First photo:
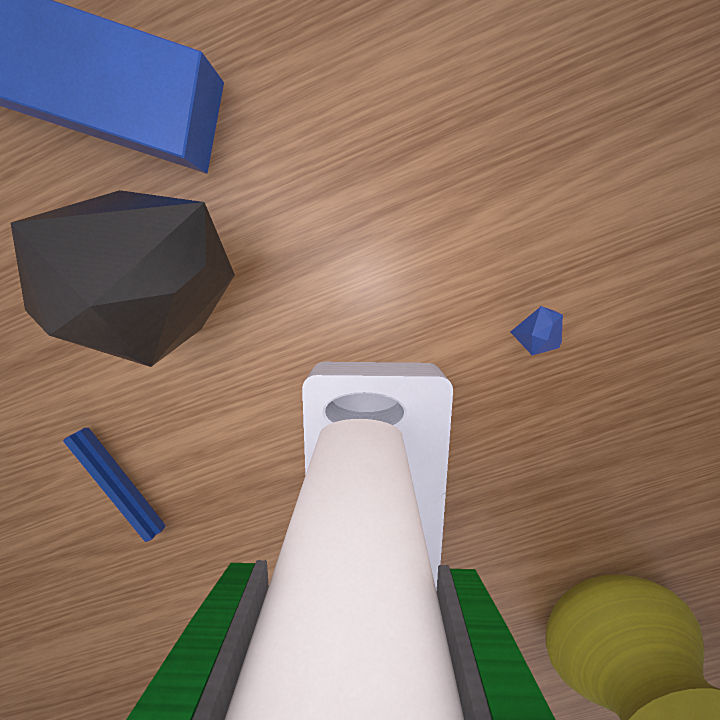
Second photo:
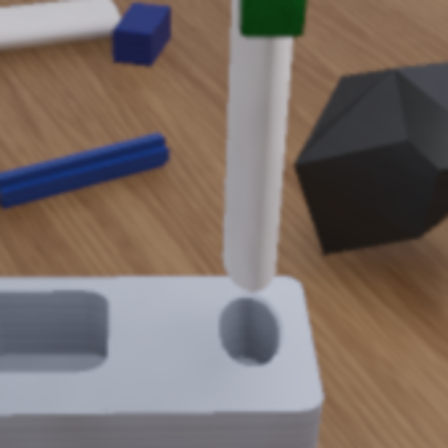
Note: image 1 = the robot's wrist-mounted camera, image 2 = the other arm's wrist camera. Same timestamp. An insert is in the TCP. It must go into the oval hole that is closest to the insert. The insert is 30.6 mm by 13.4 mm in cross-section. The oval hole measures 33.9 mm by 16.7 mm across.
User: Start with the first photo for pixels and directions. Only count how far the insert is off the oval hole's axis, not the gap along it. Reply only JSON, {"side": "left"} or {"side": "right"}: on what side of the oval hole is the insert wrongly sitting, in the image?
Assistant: {"side": "left"}
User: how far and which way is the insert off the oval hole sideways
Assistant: 1.0 mm left
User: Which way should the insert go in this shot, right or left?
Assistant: It should go right.
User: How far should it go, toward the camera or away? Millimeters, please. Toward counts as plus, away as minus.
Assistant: +0.8 mm
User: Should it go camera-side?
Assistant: Yes.
